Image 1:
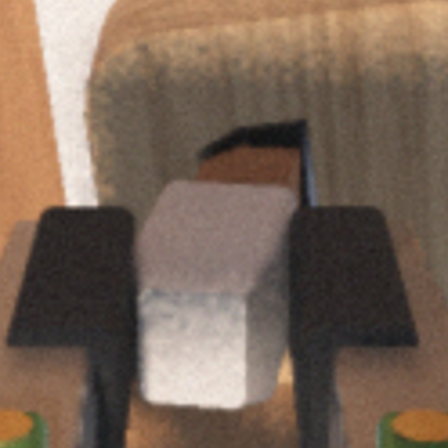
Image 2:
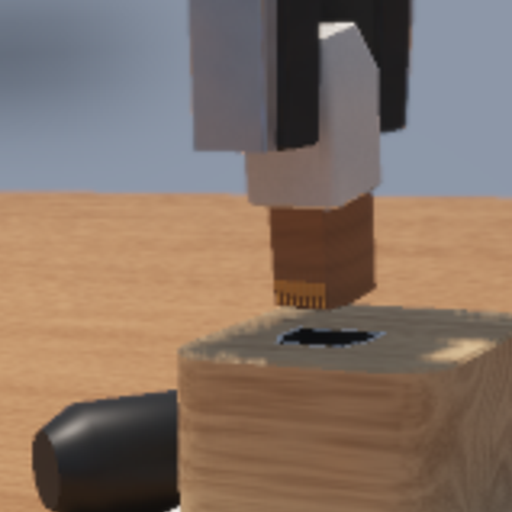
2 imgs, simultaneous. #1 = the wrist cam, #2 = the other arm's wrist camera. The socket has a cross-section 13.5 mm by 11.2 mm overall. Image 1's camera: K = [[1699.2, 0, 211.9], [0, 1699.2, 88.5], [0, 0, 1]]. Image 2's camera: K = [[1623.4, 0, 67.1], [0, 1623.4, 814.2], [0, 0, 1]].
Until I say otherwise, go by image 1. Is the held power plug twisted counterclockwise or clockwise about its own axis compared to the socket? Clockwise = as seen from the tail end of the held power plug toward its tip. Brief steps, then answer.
Across its tip, its midline runs from (203, 199) to (299, 205)
Matched to the socket, that would run from (203, 205) to (299, 199)
So it's rolled about 7° clockwise
Answer: clockwise

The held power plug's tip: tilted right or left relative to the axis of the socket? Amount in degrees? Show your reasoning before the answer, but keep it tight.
Tip at (251, 202)
30 mm back along its center line: (204, 318)
If it were straight, that would be at (258, 316)
The difference has a component of 54.1 px left
At about 10.96 px/mm, that's 54.1 / 10.96 = 4.9 mm
Its tail end leans asin(4.9 / 30) = 9° that way, so its tip points right
Answer: 9° right

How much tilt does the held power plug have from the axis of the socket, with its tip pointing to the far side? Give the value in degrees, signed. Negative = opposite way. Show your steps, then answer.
Tip at (251, 202)
30 mm back along its center line: (204, 318)
If it were straight, that would be at (258, 316)
The difference has a component of 0.5 px to the far side
At about 10.1 px/mm, that's 0.5 / 10.1 = 0.0 mm
Its tail end leans asin(0.0 / 30) = 0° that way
Answer: 0
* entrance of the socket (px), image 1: (258, 188)
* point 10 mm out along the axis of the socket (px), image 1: (260, 220)
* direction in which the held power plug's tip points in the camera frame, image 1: [0.16, -0.29, 0.94]
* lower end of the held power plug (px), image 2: (320, 297)
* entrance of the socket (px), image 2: (325, 337)
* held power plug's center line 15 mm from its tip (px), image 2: (314, 193)
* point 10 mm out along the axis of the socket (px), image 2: (327, 268)
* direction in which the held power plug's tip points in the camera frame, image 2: [0.14, 0.82, 0.56]
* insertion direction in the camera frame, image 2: [0.05, 0.89, 0.45]
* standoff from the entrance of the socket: 5.9 mm
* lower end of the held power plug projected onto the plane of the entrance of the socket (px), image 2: (319, 338)
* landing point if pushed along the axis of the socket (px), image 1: (249, 183)
